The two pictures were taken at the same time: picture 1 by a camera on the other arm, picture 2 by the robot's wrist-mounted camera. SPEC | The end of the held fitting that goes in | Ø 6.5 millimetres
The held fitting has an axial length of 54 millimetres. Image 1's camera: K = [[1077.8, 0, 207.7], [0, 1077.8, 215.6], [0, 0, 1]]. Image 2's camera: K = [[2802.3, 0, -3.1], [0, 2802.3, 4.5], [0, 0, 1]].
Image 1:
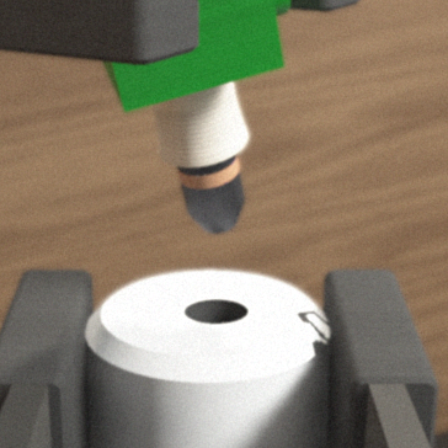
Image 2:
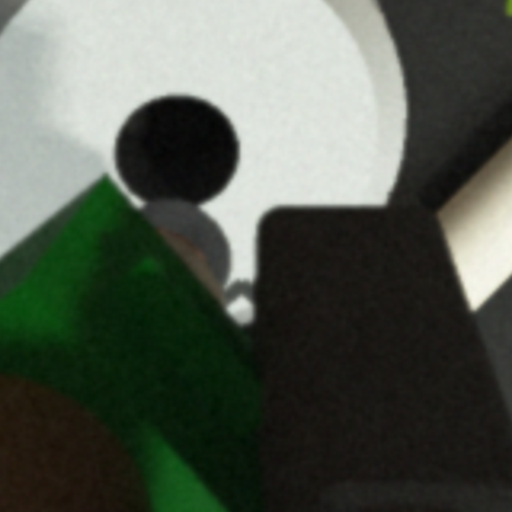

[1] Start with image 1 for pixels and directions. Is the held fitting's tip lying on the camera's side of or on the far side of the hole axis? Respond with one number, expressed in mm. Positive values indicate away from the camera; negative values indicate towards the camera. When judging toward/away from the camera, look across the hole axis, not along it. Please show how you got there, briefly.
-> Image 1: leading end at [220, 223], hole at [216, 311]
Image 2: leading end at [185, 236], hole at [176, 152]
Let g be the gap along the axis, d the offset away from image 1's camera, and s the offset to the right in image 1
s ≈ 0.5 mm
In image 1 it looks 9.6 mm out along the axis: 0.92 g + 0.4 d = 9.6
In image 2 it looks -0.2 mm across the axis (right is positive): 0.93 d + 0.36 s = -0.2
Solving: g = 10.6 mm, d = -0.4 mm
=> -0.4
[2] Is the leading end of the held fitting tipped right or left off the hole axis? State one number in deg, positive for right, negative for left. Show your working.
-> Leading end at [220, 223]
20 mm back along its center line: [184, 59]
If it were straight, that would be at [218, 41]
The difference has a component of 33.7 px left
At about 9.83 px/mm, that's 33.7 / 9.83 = 3.4 mm
Its back end leans asin(3.4 / 20) = 10° that way, so its leading end points right
=> 10
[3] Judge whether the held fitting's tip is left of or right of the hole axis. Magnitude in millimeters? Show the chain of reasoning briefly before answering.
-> Leading end at [220, 223], hole at [216, 311]
Gap along the axis ≈ 10.6 mm
Pushed straight in, it lands at [220, 312]
Its miss has a component of 4.2 px right
Scale that way ≈ 8.85 px/mm
Offset = 4.2 / 8.85 = 0.5 mm
=> 0.5 mm right
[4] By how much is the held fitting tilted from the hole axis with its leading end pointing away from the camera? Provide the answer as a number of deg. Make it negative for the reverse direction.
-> 15
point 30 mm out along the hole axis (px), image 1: [214, 46]
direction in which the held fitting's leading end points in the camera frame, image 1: [0.18, 0.82, 0.54]
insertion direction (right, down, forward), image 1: [0.01, 0.95, 0.32]
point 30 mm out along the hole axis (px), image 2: [213, 389]
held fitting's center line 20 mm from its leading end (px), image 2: [86, 389]
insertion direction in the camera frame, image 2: [0.00, -0.33, 0.94]
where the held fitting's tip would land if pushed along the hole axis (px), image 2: [174, 162]
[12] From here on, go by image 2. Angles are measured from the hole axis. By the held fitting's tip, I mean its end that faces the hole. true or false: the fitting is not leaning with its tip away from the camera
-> false
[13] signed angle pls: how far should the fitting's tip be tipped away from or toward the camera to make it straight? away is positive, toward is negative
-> -4°
